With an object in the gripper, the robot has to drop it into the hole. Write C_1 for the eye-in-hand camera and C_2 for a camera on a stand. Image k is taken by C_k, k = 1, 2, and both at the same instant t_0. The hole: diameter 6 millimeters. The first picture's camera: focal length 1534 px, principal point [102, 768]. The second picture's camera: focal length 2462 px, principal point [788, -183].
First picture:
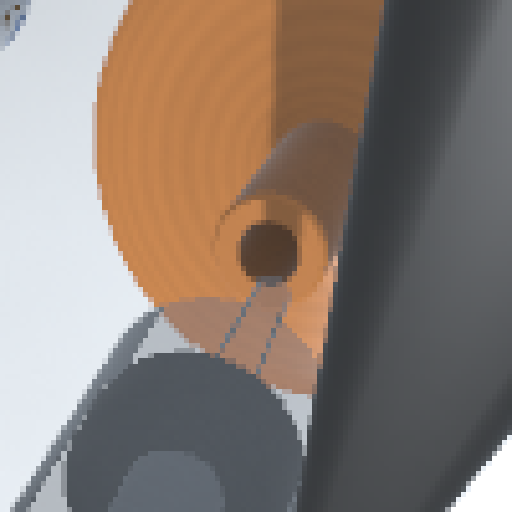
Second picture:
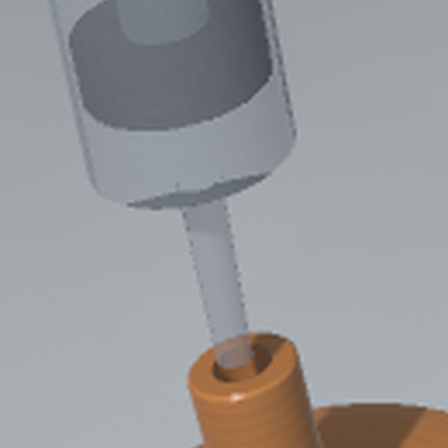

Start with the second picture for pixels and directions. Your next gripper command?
Swing the object's tail end 3° left and 2° away from the camera, pivoting on its tip. Move the object 2.8 mm away from the camera. Then push it straight in.
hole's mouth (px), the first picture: [268, 253]
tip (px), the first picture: [272, 294]
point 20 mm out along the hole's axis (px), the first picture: [206, 344]
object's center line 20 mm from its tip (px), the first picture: [224, 392]
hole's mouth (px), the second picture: [241, 363]
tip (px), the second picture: [235, 357]
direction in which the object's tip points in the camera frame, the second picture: [0.07, 0.90, 0.42]
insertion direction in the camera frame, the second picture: [0.13, 0.91, 0.40]
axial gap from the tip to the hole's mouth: 2.7 mm
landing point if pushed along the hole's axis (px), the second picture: [241, 380]
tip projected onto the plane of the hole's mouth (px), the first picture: [279, 282]
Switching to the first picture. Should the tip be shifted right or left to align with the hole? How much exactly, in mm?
left, 1.2 mm
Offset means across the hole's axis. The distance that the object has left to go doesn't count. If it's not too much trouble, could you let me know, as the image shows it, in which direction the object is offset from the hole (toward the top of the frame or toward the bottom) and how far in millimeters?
Toward the bottom of the frame, 2.5 mm
